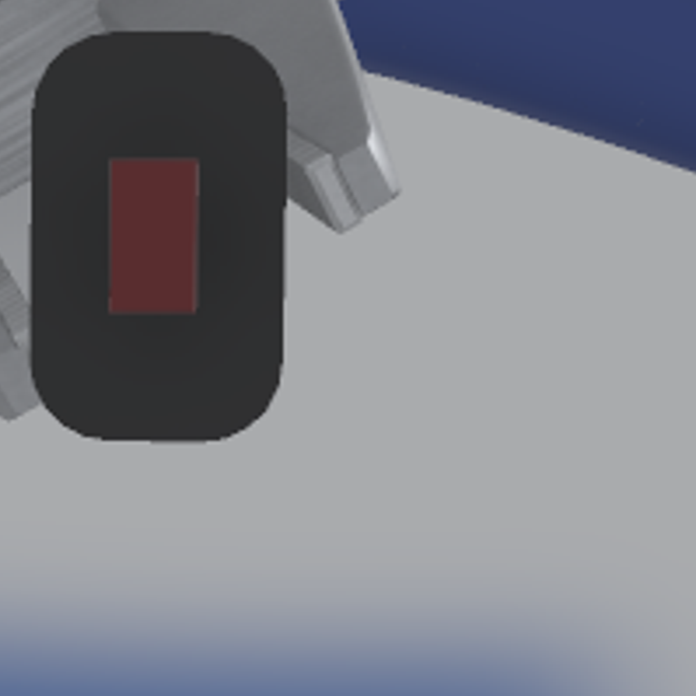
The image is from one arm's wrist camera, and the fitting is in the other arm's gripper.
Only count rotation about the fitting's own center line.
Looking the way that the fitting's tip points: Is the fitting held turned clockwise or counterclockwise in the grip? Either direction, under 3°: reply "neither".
Counterclockwise
